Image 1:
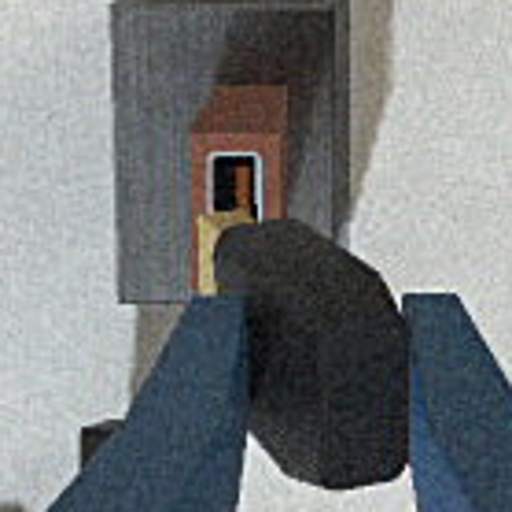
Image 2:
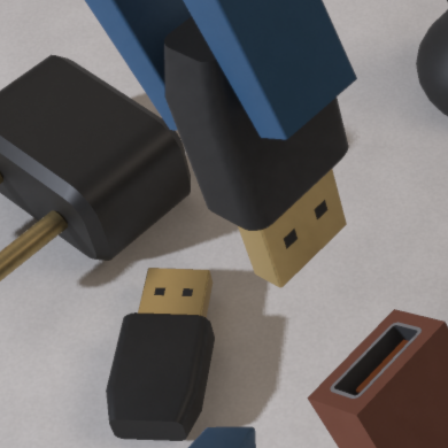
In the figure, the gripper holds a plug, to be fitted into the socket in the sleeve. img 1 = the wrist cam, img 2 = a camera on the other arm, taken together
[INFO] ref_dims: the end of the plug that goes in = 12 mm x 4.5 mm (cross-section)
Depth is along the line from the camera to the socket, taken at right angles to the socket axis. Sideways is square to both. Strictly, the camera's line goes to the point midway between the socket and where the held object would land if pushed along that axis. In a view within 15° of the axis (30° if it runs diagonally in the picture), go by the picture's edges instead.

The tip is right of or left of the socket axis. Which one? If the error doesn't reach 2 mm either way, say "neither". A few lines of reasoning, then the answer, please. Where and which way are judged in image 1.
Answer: Tip at (221, 272), socket at (234, 212)
Gap along the axis ≈ 19.2 mm
Pushed straight in, it lands at (233, 222)
Its miss has a component of 1.2 px left
Scale that way ≈ 9.09 px/mm
Offset = 1.2 / 9.09 = 0.1 mm
Answer: neither
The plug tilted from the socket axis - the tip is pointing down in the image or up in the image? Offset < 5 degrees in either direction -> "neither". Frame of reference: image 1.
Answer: neither
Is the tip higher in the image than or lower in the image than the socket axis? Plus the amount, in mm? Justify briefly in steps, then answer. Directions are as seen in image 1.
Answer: Tip at (221, 272), socket at (234, 212)
Gap along the axis ≈ 19.2 mm
Pushed straight in, it lands at (233, 222)
Its miss has a component of 10.8 px down in the image
Scale that way ≈ 8.92 px/mm
Offset = 10.8 / 8.92 = 1.2 mm
Answer: Lower, 1.2 mm
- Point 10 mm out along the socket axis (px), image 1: (228, 235)
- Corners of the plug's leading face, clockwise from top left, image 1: (196, 213), (242, 208), (244, 329), (200, 335)
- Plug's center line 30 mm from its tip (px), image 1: (342, 382)
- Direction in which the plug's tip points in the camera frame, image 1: [-0.36, -0.16, 0.92]
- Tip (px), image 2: (301, 249)
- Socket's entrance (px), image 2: (376, 359)
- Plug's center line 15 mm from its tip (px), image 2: (273, 158)
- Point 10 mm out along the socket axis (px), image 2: (342, 300)
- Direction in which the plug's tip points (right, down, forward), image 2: [0.11, 0.66, 0.75]
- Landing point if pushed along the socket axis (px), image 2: (369, 365)
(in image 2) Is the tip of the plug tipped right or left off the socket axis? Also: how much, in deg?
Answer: Left, 9 degrees
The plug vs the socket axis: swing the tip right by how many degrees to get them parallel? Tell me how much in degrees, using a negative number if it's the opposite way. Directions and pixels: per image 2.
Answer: 9
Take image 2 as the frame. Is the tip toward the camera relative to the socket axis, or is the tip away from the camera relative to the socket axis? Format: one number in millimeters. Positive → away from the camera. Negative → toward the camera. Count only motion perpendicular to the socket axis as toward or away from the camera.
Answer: -0.4
